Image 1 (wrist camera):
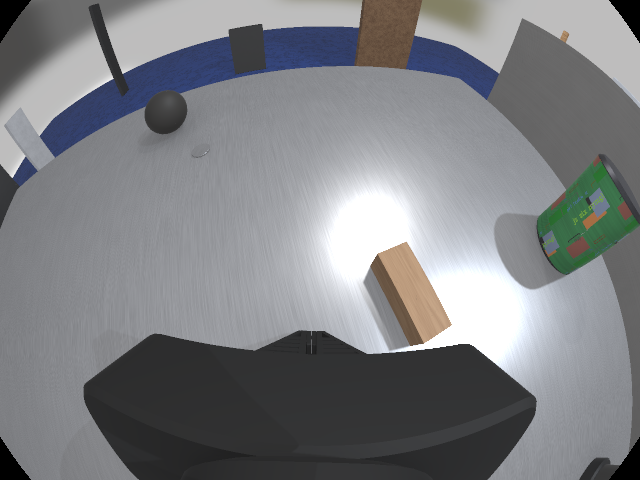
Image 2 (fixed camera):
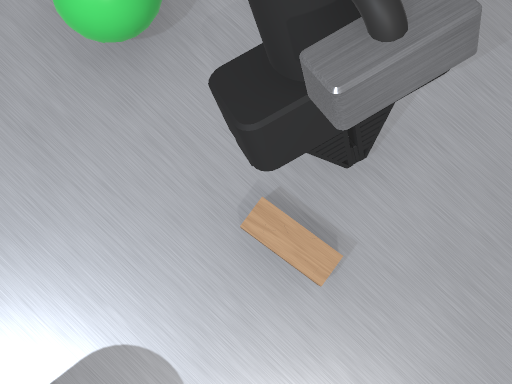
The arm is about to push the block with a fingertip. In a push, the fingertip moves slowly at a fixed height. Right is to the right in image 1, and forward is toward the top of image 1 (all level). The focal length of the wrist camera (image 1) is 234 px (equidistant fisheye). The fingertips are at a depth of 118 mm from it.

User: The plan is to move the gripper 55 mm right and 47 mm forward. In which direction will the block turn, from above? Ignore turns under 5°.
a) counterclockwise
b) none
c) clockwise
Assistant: c
